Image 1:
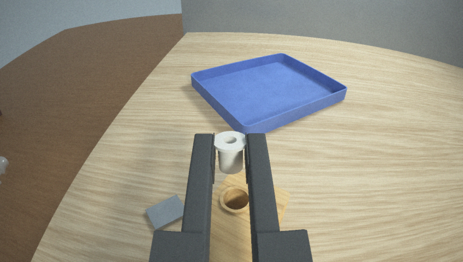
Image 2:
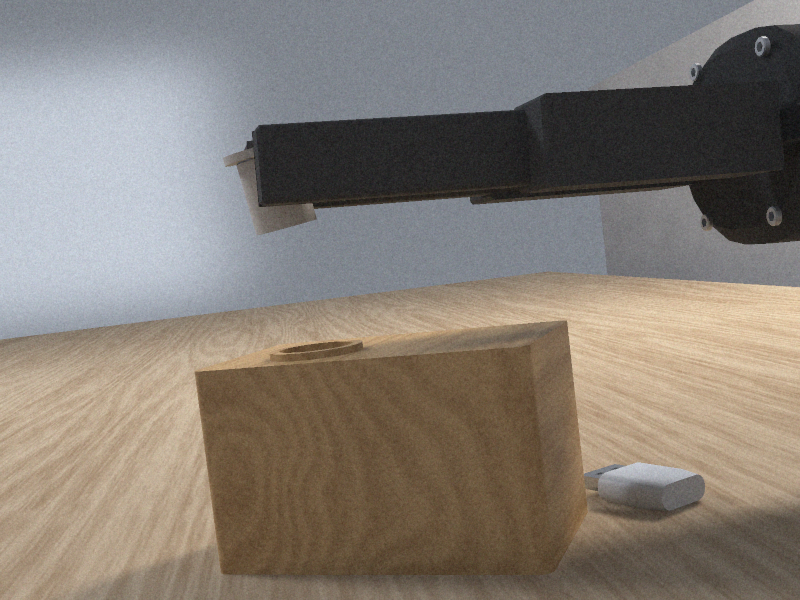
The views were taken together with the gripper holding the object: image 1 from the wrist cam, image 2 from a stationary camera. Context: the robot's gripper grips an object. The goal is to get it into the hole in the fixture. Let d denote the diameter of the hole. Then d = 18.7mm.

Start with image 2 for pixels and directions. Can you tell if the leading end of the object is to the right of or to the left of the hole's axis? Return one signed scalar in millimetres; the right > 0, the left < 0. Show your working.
Lower end at [286, 227], hole at [316, 346]
Gap along the axis ≈ 30.5 mm
Pushed straight in, it lands at [302, 350]
Its miss has a component of 14.3 px to the left
Scale that way ≈ 4.02 px/mm
Offset = 14.3 / 4.02 = 3.6 mm
Answer: -3.6

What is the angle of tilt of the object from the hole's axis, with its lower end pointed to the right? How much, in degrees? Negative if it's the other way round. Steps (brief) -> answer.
Lower end at [286, 227]
10 mm back along its center line: [275, 187]
If it were straight, that would be at [281, 186]
The difference has a component of 6.2 px to the left
At about 4.1 px/mm, that's 6.2 / 4.1 = 1.5 mm
Its upper end leans asin(1.5 / 10) = 9° that way, so its lower end points to the right
Answer: +9

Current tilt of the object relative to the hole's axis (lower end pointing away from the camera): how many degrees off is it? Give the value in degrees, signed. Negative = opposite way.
+2

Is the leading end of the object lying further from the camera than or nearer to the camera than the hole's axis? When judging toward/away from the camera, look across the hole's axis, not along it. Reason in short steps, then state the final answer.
Image 2: lower end at [286, 227], hole at [316, 346]
Image 1: lower end at [231, 166], hole at [236, 198]
Let g be the gap along the axis, d the offset away from image 2's camera, and s the offset to the right in image 2
s ≈ -3.5 mm
In image 2 it looks 30.0 mm out along the axis: 1.0 g + 0.09 d = 30.0
In image 1 it looks -3.6 mm across the axis (right is positive): 1.0 d - 0.08 s = -3.6
Solving: g = 30.3 mm, d = -3.9 mm
Answer: Nearer

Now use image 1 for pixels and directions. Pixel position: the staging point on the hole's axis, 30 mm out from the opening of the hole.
[236, 171]

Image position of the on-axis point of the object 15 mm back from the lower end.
[230, 147]

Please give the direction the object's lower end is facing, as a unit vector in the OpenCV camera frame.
[0.03, 0.87, 0.49]

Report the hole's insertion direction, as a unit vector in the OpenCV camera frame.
[0.00, 0.78, 0.62]

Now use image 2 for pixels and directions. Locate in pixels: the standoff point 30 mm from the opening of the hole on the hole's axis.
[301, 228]

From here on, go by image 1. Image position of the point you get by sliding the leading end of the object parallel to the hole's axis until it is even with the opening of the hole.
[231, 194]
